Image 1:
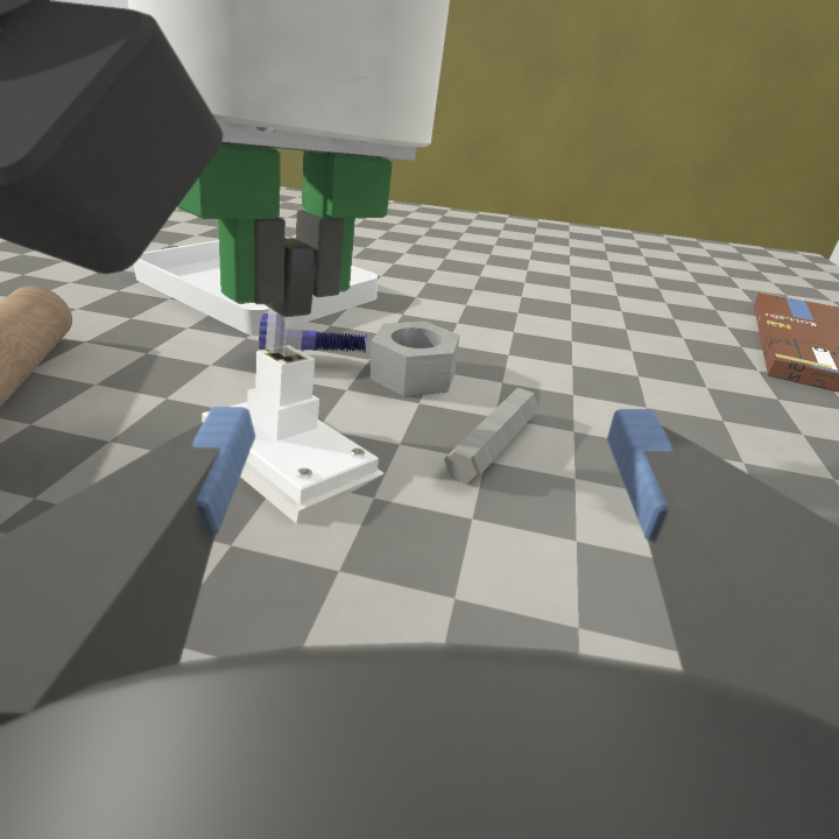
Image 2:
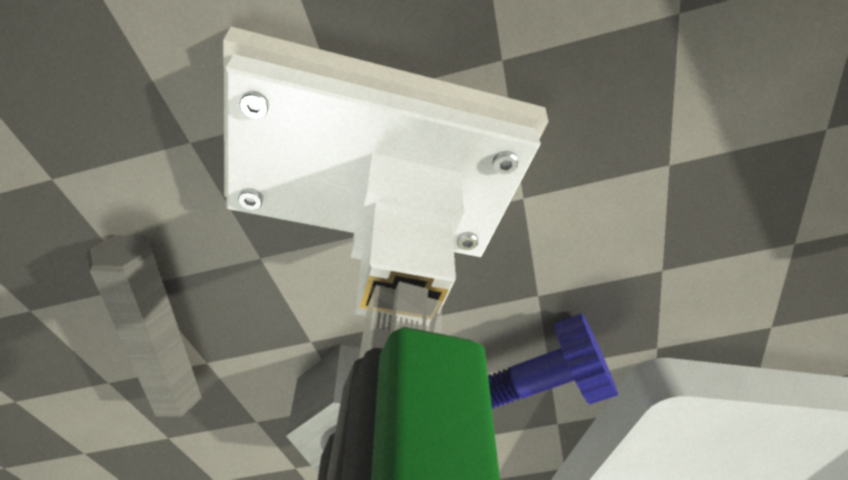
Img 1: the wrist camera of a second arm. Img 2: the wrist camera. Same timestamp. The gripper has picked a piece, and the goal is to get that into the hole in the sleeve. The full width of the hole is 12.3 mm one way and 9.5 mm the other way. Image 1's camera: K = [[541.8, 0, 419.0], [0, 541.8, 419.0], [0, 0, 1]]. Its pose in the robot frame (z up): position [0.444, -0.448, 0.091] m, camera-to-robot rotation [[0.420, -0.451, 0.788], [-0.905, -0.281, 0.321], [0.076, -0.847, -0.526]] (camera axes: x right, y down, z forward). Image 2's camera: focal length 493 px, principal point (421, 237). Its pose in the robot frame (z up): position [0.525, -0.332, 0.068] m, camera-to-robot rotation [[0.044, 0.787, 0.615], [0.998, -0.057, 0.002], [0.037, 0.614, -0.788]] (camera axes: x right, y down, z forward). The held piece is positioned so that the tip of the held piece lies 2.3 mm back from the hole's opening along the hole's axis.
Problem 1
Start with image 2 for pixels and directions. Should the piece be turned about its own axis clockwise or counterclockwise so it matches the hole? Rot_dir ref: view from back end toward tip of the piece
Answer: counterclockwise

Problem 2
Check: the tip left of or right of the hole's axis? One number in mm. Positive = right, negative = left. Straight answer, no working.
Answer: 0.2

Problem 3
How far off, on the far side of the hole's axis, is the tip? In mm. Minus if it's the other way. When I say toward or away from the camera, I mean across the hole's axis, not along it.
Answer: -1.5

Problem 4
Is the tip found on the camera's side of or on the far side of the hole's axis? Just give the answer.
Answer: camera's side
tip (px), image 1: (283, 349)
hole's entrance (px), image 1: (286, 354)
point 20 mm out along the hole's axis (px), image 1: (288, 299)
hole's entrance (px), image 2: (403, 298)
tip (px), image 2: (404, 303)
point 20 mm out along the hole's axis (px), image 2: (400, 404)
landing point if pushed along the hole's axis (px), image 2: (404, 293)
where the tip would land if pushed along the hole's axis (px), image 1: (282, 355)

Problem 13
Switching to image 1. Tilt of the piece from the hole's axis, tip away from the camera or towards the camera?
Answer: away

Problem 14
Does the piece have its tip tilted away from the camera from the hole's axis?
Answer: yes
